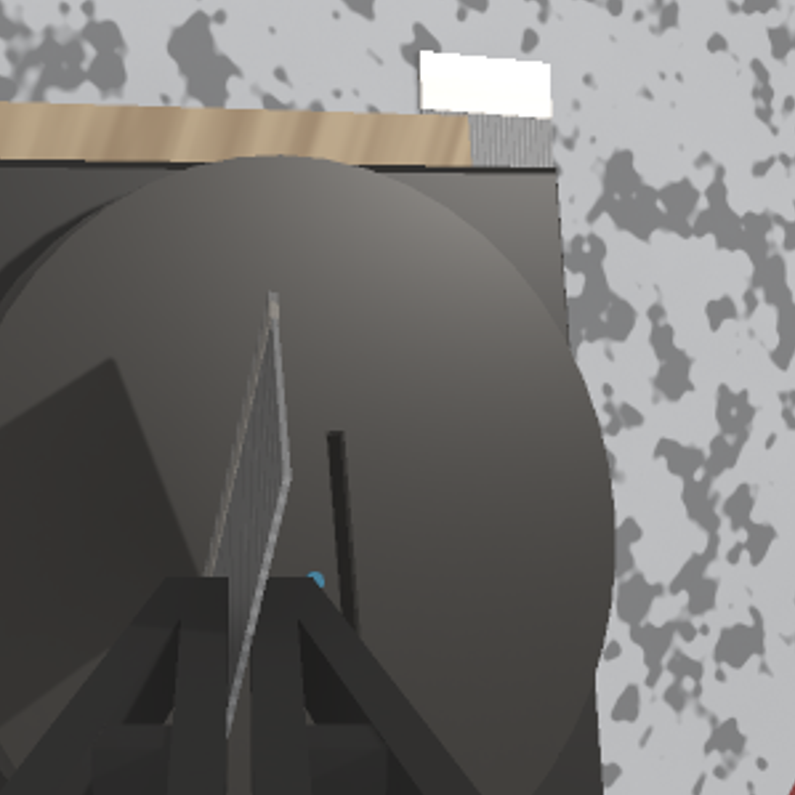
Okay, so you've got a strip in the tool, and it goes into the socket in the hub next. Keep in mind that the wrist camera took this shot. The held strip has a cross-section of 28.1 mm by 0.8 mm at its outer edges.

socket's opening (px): (346, 578)
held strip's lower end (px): (239, 438)
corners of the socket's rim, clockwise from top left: (328, 434), (341, 433), (364, 720), (351, 722)
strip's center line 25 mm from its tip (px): (239, 529)
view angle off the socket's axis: 30.6°
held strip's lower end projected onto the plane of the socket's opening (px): (207, 443)

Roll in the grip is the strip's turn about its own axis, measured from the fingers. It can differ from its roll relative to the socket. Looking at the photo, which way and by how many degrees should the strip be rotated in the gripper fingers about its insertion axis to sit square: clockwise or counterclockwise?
counterclockwise, 12.5°

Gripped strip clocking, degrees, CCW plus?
-12.5°

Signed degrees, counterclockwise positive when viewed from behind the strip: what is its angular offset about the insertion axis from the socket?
-12.5

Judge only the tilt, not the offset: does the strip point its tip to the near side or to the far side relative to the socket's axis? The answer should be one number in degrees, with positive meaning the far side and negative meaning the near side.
28.9

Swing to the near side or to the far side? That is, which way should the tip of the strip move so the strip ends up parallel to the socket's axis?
near side

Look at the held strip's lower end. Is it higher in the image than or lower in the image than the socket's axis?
higher

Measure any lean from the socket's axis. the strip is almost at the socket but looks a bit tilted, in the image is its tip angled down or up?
its tip is angled up.

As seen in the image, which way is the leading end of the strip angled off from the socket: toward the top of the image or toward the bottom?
top

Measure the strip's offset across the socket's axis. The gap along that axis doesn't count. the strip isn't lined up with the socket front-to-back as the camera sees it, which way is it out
forward, toward the camera

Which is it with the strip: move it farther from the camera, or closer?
Move it farther from the camera, 14.2 mm.
